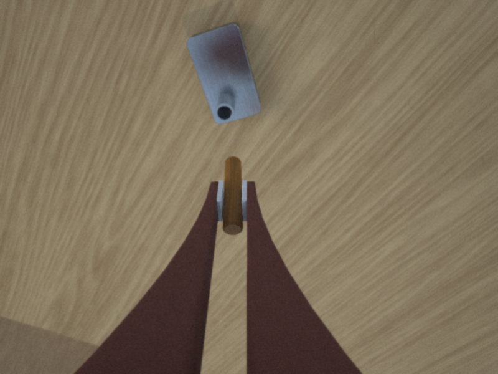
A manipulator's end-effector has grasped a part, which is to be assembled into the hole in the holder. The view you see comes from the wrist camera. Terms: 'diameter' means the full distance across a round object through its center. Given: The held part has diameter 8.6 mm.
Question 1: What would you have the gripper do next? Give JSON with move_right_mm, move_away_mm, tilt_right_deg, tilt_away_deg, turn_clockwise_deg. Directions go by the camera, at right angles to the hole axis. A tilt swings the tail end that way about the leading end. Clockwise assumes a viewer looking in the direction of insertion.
{"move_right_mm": -8.7, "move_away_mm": -0.9, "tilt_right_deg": -3, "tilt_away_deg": -9, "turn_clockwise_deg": 0}
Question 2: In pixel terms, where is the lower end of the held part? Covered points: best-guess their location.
(233, 162)
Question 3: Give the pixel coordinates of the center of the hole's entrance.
(224, 113)
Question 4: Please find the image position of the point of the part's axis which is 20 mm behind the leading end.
(232, 188)
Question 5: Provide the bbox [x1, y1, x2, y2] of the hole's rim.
[217, 106, 231, 119]
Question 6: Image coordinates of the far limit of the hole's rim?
(223, 119)
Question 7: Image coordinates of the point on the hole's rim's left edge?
(217, 112)
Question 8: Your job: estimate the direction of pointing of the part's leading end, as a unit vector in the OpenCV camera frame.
[-0.04, -0.68, 0.73]
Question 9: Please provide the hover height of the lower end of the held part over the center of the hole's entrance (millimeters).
66.5
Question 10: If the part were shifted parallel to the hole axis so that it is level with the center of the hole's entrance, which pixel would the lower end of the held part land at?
(236, 116)
